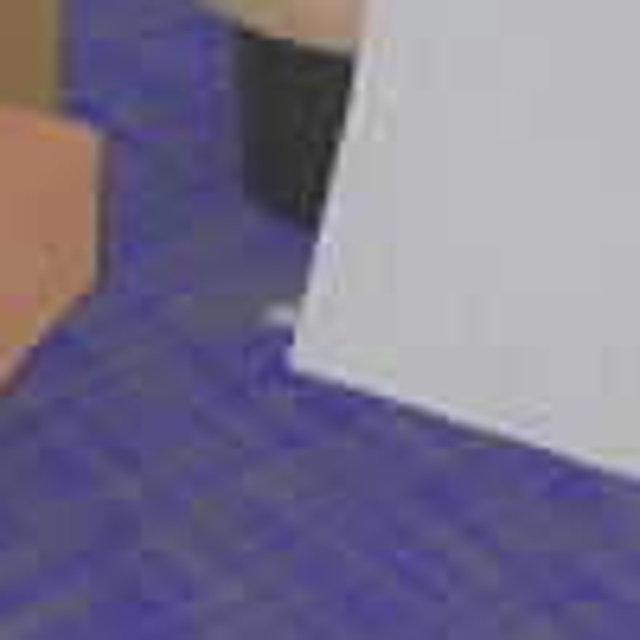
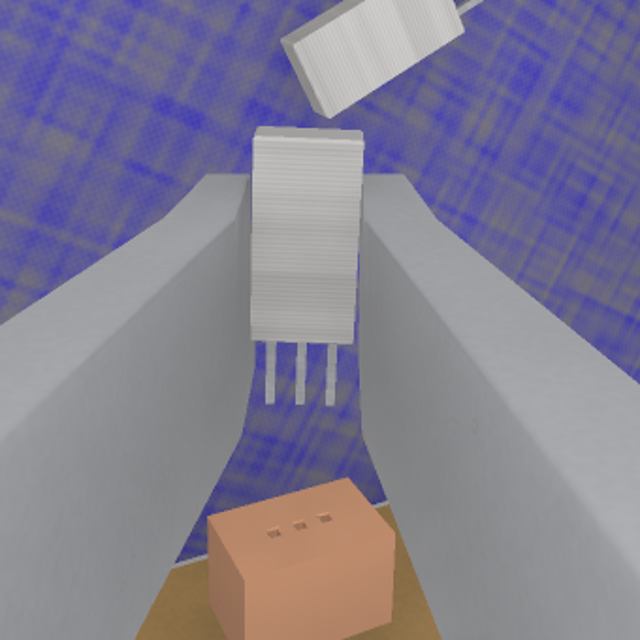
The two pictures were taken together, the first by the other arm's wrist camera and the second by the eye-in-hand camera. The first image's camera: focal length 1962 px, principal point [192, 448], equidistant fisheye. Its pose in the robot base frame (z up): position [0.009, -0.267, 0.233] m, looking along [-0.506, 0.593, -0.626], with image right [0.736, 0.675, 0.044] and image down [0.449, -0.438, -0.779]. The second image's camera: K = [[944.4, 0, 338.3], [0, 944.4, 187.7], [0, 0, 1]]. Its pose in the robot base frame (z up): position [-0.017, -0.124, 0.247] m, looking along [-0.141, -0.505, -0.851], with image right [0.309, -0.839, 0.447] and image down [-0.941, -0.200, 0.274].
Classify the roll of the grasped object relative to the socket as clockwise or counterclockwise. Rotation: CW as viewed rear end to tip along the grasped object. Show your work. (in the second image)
Across its tip, its midline runs from [265, 400] to [334, 403]
Matched to the socket, that would run from [268, 409] to [330, 395]
So it's rolled about 27° clockwise
Answer: Clockwise

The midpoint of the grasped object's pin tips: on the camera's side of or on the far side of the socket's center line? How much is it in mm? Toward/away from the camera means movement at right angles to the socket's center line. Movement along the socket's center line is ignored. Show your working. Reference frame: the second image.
The second image: tip at [300, 402], socket at [300, 524]
The first image: tip at [285, 308], socket at [35, 270]
Let g be the gap along the axis, d the offset away from the second image's camera, and s the offset to the right in the second image
s ≈ -0.2 mm
In the second image it looks 13.5 mm out along the axis: 0.8 g + 0.6 d = 13.5
In the first image it looks -2.2 mm across the axis (down is positive): 0.98 d + 0.21 s = -2.2
Solving: g = 18.5 mm, d = -2.2 mm
Answer: Camera's side, 2.2 mm

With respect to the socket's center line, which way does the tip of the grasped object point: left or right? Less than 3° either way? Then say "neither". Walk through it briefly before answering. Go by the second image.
Tip at [300, 402]
30 mm back along its center line: [308, 157]
If it were straight, that would be at [302, 154]
The difference has a component of 6.0 px right
At about 9.34 px/mm, that's 6.0 / 9.34 = 0.6 mm
Its rear end leans asin(0.6 / 30) = 1° that way, so its tip points left
Answer: neither
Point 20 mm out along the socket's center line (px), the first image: [298, 345]
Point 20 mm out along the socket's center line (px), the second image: [302, 381]
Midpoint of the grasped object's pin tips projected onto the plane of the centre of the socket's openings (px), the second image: [298, 535]
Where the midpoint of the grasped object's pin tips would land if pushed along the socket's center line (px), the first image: [42, 240]

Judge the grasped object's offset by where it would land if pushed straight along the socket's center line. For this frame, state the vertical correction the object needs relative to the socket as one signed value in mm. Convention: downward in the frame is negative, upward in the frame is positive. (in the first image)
-2.2 mm
